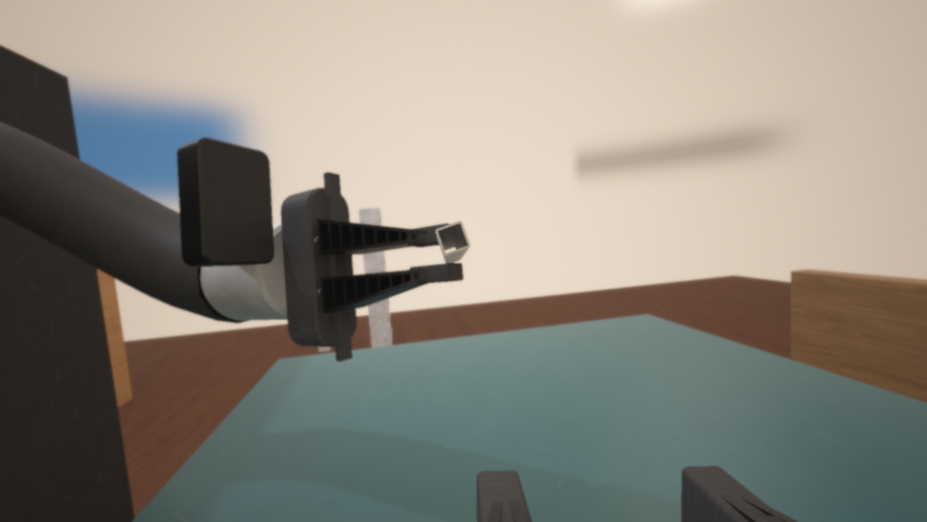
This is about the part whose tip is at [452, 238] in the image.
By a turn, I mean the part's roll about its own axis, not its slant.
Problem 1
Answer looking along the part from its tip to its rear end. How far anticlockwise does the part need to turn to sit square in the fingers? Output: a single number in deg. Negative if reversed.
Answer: -15.2
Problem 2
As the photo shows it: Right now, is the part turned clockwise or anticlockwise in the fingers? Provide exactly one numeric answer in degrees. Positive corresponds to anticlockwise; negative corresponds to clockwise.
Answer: 15.2
